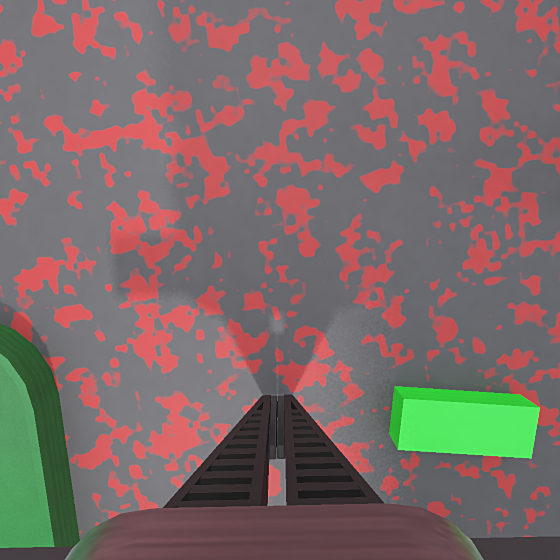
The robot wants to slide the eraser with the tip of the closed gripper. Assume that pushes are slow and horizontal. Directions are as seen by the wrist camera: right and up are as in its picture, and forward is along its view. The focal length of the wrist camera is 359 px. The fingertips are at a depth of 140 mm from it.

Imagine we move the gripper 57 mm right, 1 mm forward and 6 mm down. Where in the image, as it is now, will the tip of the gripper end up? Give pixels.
(424, 416)

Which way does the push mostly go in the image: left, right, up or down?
right

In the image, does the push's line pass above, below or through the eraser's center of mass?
Through it

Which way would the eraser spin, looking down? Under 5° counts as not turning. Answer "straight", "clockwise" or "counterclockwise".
straight
